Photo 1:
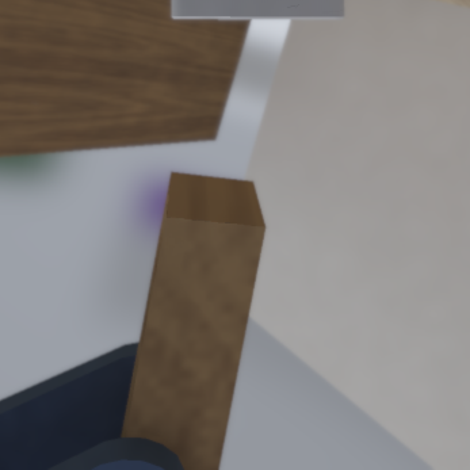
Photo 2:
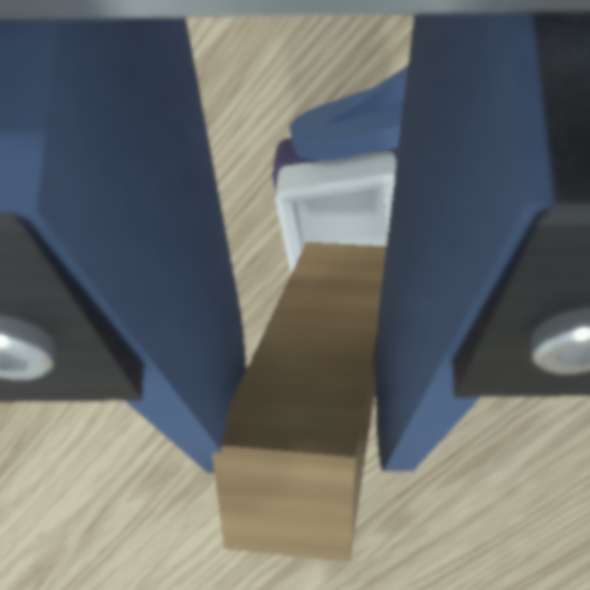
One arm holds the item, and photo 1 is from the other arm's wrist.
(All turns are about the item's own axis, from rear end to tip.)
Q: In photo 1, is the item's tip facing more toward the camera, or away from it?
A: toward

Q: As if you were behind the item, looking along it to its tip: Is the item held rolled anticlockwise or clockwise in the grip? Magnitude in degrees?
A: clockwise, 1°

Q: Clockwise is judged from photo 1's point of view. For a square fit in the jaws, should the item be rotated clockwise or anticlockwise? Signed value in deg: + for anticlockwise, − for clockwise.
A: -1
